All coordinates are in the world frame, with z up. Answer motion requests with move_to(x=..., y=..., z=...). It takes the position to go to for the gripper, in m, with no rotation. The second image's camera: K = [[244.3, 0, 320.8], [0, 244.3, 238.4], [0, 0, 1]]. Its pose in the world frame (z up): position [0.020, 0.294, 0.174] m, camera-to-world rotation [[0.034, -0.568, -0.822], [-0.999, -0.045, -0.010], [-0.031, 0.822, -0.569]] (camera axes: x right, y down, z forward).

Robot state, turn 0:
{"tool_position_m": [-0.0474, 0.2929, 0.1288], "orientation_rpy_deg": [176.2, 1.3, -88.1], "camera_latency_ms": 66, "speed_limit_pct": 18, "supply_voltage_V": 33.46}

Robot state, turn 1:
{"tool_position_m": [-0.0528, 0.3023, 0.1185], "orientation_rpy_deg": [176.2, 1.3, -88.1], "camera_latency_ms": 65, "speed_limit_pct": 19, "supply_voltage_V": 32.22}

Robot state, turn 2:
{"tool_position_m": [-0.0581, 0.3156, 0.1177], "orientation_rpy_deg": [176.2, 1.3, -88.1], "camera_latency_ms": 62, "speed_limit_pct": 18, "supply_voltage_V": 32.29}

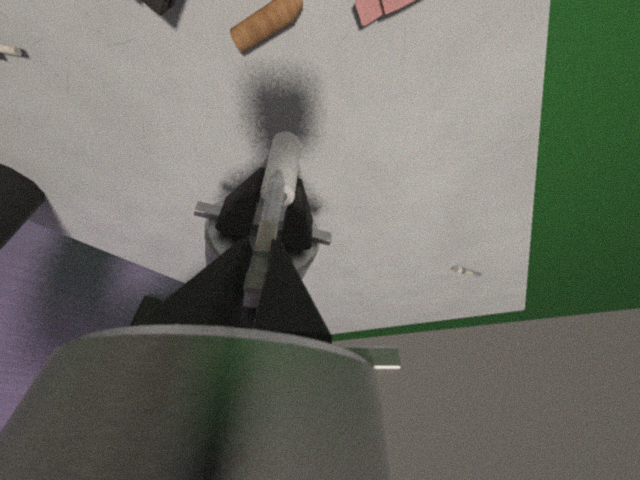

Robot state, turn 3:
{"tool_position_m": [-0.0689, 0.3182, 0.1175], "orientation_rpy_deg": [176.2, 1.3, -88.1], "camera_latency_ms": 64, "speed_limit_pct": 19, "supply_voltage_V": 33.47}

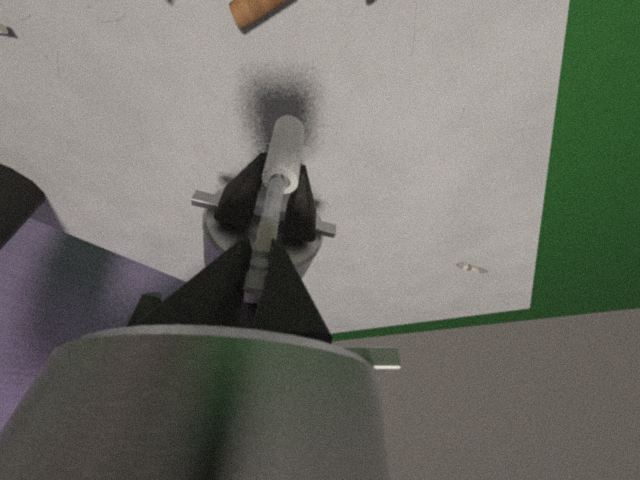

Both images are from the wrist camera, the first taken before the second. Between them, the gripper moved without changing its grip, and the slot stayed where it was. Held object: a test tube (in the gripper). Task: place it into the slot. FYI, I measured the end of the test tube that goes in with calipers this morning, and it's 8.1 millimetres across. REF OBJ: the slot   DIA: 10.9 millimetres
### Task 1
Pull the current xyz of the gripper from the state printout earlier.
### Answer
[-0.0689, 0.3182, 0.1175]
